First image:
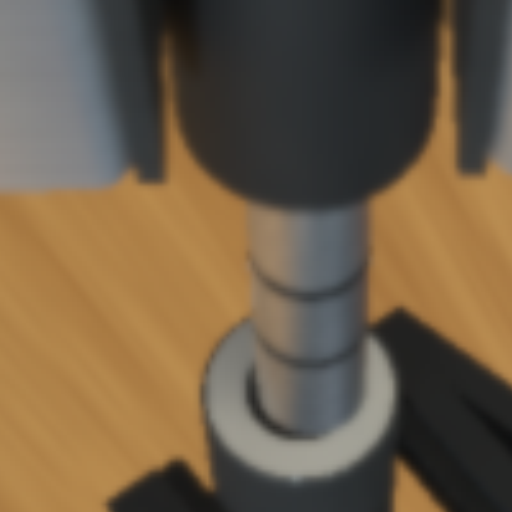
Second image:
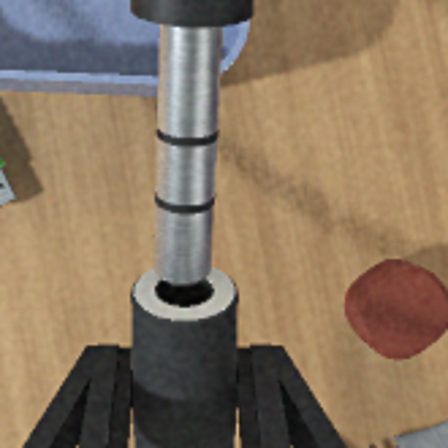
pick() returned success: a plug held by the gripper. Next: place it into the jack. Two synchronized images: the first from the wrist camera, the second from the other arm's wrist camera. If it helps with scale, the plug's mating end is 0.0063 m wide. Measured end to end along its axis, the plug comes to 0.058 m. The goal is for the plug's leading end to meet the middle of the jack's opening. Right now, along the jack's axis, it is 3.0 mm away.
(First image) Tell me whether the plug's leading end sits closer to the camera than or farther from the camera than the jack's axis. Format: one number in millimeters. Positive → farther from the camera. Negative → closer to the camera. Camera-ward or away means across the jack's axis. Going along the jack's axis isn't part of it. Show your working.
The first image: tip at x=312, y=393, jack at x=300, y=390
The second image: tip at x=182, y=275, jack at x=184, y=290
Let g be the gap along the axis, d the offset away from the first image's camera, and s the offset to the right in the first image
s ≈ 0.7 mm
In the first image it looks -0.2 mm out along the axis: 0.41 g + 0.91 d - 0.01 s = -0.2
In the second image it looks 1.6 mm out along the axis: 0.83 g + 0.46 d - 0.31 s = 1.6
Solving: g = 3.1 mm, d = -1.6 mm
=> -1.6

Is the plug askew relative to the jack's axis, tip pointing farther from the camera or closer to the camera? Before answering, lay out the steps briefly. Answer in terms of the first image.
If it were straight, the plug would be seen about 24° from end-on
It's seen about 27° from end-on
Its rear end leans 27 - 24 = 3° farther from the camera, so its tip points closer to the camera
=> Closer

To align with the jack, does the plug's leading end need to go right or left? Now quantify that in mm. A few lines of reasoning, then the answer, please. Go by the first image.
Tip at x=312, y=393, jack at x=300, y=390
Gap along the axis ≈ 3.0 mm
Pushed straight in, it lands at x=313, y=413
Its miss has a component of 11.9 px right
Scale that way ≈ 16.75 px/mm
Offset = 11.9 / 16.75 = 0.7 mm
=> 0.7 mm left

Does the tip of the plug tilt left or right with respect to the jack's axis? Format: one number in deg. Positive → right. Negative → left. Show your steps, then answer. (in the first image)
Tip at x=312, y=393
30 mm back along its center line: x=306, y=98
If it were straight, that would be at x=303, y=126
The difference has a component of 3.8 px right
At about 21.51 px/mm, that's 3.8 / 21.51 = 0.2 mm
Its rear end leans asin(0.2 / 30) = 0° that way
=> 0
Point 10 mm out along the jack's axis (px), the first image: x=296, y=316
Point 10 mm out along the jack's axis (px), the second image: x=184, y=210
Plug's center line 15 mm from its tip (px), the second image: x=186, y=148
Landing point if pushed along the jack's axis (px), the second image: x=182, y=298

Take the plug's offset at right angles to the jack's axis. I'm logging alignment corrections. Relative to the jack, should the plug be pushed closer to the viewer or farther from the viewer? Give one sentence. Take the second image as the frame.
It should be pushed farther from the viewer.

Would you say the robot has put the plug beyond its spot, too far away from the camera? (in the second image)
No

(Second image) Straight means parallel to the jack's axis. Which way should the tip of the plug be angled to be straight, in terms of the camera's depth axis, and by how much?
Away from the camera, 2°

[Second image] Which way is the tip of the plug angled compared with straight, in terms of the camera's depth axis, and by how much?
Toward the camera, 2°
